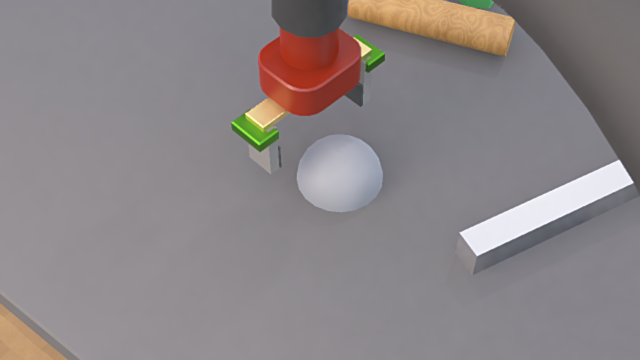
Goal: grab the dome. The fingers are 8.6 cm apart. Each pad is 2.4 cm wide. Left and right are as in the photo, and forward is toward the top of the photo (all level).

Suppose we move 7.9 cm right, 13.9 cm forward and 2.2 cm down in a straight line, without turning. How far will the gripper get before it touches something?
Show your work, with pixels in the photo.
Path of the gripper's tip: (311, 128) to (401, 27)
Height above the table: 3.6 cm to 1.4 cm
After 10.7 cm, a finger hits the wooden rod at (406, 20).
Answer: About 10.7 cm
